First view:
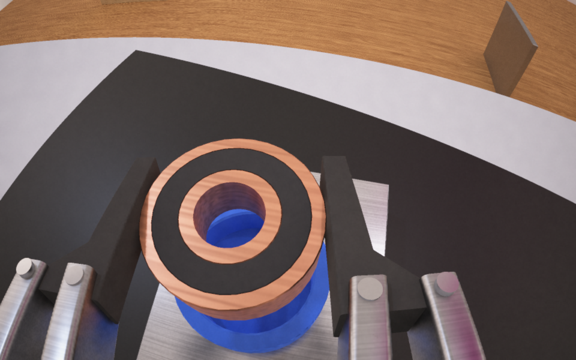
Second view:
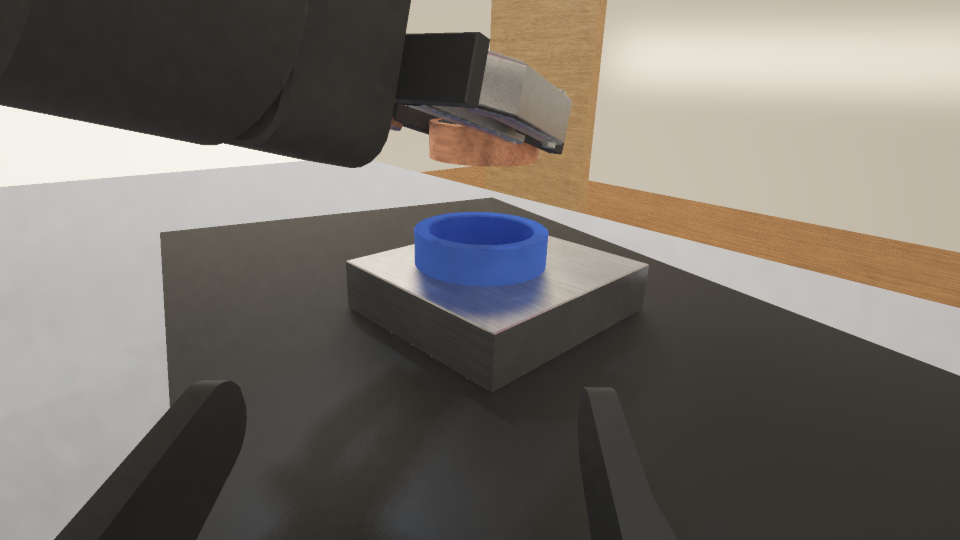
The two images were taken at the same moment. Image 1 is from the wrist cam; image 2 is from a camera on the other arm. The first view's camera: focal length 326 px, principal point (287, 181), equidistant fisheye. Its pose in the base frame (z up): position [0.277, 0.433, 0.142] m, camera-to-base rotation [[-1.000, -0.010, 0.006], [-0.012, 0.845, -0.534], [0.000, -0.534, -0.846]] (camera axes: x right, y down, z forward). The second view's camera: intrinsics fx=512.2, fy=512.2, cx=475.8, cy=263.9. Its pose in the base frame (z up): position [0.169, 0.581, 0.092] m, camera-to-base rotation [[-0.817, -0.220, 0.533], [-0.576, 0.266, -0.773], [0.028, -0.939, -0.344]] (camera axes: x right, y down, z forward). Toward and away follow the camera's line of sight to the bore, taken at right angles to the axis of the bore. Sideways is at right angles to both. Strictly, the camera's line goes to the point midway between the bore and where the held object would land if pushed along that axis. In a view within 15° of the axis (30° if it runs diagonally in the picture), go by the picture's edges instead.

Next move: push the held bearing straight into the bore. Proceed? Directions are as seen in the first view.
Yes. It's lined up and straight, so guide it straight in.

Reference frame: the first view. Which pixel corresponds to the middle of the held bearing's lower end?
(237, 237)

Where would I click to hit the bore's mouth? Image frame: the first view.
(249, 269)

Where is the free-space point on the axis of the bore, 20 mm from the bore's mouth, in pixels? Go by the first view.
(242, 251)

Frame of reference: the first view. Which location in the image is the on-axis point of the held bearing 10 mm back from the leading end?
(231, 221)

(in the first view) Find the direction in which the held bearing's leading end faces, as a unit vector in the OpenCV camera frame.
[0.00, 0.53, 0.85]

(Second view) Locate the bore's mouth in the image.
(481, 228)

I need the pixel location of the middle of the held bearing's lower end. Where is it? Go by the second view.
(483, 157)

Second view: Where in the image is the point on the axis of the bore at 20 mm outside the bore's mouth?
(482, 183)

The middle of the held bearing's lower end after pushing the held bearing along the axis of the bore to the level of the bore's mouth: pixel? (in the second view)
(481, 228)

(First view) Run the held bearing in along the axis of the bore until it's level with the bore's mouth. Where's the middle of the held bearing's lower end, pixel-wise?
(249, 269)
